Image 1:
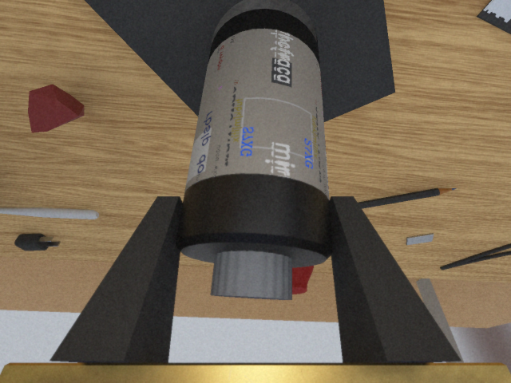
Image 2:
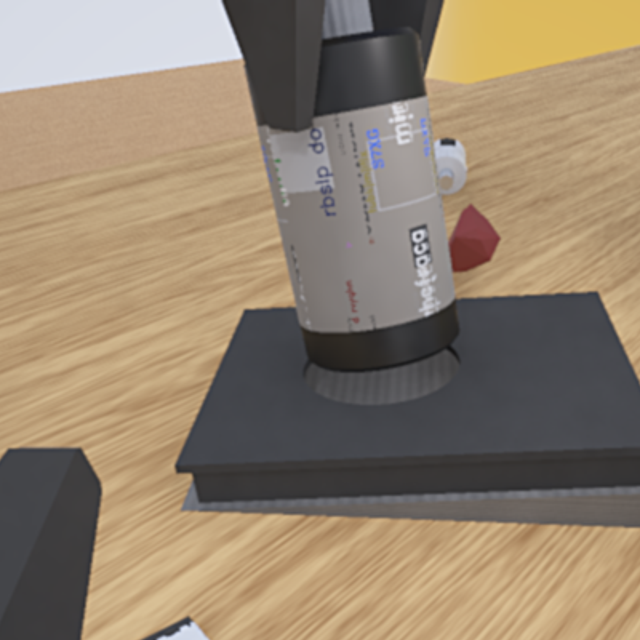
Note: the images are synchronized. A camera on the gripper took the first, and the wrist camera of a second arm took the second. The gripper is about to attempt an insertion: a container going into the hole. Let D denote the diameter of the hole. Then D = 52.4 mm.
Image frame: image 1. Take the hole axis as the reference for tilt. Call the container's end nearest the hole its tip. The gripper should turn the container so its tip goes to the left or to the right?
So the tip goes to the left.
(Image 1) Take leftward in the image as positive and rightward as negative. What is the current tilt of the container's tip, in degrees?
-6°
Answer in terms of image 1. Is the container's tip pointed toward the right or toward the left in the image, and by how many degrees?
Toward the right, 6°
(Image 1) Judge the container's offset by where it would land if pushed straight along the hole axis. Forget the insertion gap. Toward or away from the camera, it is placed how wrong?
Too much toward the camera
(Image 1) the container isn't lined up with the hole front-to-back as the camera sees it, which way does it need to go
back, away from the camera
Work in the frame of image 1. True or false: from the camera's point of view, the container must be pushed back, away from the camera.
True
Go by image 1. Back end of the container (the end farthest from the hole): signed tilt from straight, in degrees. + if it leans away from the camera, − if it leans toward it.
9°
